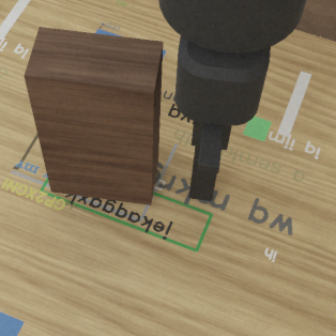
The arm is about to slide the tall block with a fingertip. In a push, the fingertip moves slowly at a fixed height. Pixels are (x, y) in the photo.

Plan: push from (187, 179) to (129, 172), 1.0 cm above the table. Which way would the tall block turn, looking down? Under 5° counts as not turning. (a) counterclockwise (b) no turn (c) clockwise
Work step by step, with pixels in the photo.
In the photo, it goes mostly left.
The center of mass is at (100, 125). Projected to the push's height, it's at (104, 168).
The push's line passes through the center of mass.
Pushing left, through the center of mass, slides it with almost no turn.
Answer: b
